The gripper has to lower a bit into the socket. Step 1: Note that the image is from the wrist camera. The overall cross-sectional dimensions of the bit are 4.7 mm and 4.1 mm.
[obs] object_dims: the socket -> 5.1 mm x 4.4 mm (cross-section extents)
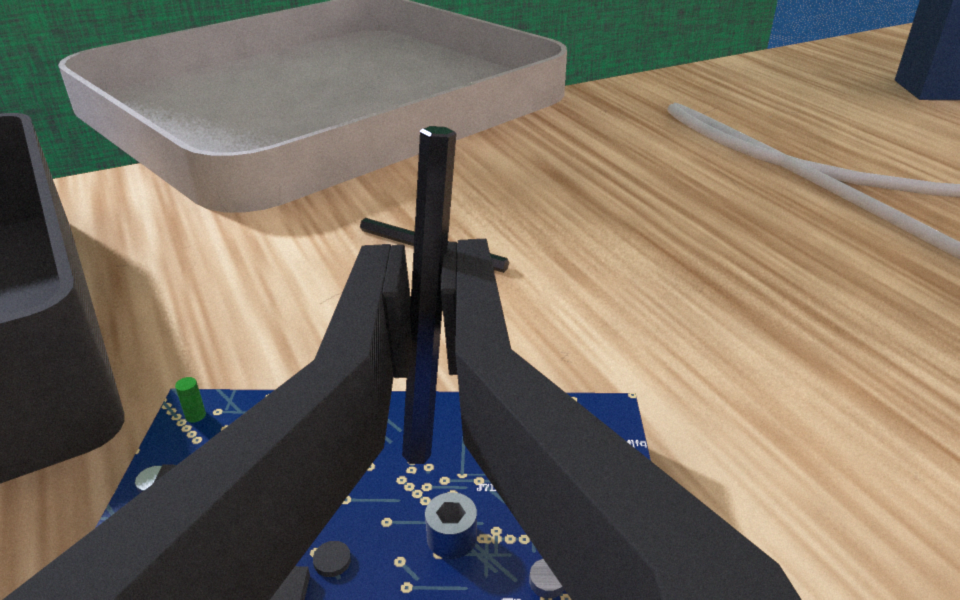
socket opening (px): (450, 512)
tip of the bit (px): (416, 456)
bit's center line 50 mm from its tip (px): (436, 157)
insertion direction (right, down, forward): [0.01, 0.82, 0.57]
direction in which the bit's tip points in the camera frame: [-0.09, 0.88, 0.47]
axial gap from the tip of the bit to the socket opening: 0.012 m
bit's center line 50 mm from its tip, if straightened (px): (394, 172)
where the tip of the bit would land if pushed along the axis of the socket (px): (420, 505)
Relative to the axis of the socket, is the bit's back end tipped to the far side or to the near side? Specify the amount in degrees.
far side, 6°
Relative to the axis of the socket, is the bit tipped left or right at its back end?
right
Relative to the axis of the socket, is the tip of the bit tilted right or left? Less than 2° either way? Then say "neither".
left
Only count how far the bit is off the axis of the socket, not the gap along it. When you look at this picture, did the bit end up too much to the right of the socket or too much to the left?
left
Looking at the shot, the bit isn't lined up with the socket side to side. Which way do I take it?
Right
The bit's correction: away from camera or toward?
Toward the camera.
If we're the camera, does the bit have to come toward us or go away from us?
toward us
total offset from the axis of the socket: 0.005 m
